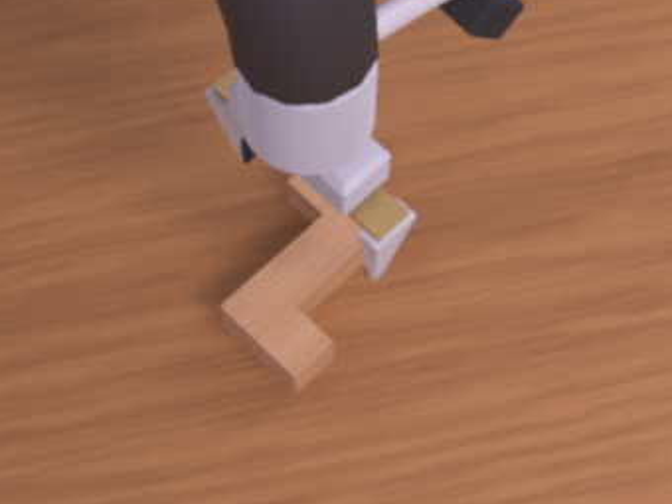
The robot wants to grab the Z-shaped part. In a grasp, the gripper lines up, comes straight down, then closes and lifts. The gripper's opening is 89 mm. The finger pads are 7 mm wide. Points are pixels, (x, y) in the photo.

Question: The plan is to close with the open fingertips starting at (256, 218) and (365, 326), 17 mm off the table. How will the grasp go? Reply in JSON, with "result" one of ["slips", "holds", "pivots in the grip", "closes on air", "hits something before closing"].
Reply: {"result": "holds"}
